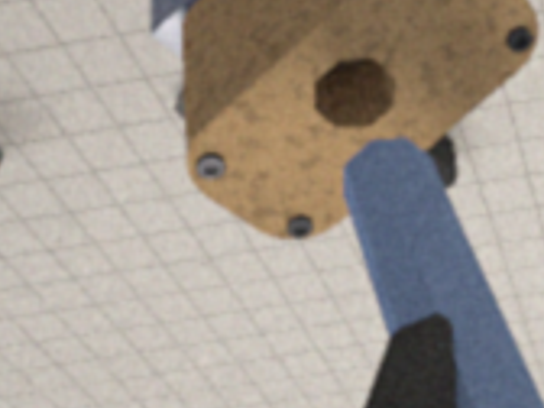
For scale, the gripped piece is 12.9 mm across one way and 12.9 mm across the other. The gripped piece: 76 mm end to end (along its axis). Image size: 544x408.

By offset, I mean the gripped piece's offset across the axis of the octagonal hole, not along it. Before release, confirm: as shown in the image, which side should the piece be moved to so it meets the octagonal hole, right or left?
Left
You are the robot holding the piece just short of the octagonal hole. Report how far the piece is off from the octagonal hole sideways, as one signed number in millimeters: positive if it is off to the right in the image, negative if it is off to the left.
+0.8 mm
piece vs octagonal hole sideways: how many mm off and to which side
0.8 mm, right
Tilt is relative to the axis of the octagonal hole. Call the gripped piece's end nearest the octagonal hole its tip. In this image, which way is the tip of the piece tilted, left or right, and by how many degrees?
Left, 2 degrees
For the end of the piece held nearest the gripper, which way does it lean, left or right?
right
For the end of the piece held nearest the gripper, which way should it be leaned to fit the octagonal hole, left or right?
left
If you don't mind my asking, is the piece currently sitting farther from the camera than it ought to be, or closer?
farther
